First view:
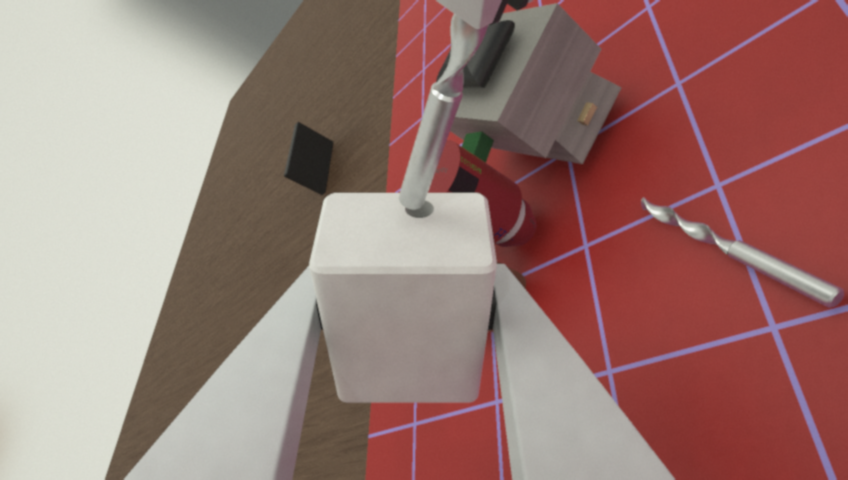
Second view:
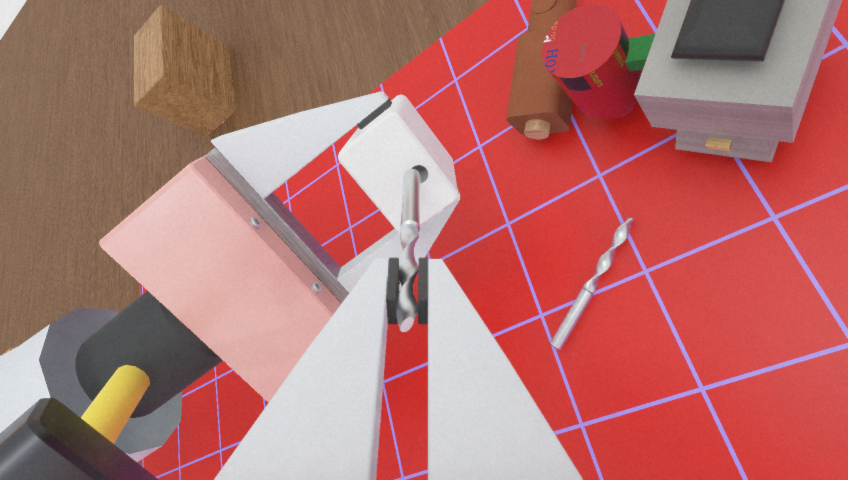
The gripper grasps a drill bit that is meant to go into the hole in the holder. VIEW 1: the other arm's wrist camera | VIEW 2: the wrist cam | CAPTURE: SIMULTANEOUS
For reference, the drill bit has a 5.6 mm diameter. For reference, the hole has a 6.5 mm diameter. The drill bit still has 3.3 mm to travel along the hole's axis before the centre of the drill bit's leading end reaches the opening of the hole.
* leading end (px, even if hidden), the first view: (410, 201)
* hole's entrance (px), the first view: (419, 208)
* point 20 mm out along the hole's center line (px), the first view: (418, 130)
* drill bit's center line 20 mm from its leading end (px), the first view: (433, 131)
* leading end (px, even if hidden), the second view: (411, 175)
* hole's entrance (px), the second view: (418, 174)
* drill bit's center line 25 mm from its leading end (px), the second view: (410, 219)
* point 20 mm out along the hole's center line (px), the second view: (417, 191)
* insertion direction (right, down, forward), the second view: [0.01, -0.38, 0.92]
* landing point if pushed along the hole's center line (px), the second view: (412, 172)
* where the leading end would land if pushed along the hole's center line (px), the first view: (411, 212)
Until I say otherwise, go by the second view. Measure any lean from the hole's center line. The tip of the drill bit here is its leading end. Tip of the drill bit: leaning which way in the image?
Left
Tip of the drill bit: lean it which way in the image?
Right
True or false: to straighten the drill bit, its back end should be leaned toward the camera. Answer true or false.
true
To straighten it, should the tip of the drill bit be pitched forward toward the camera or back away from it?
The tip should be pitched back away from the camera.
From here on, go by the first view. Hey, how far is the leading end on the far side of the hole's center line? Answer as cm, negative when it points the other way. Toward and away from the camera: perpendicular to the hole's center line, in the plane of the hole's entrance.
-0.14
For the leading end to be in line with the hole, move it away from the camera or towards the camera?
away
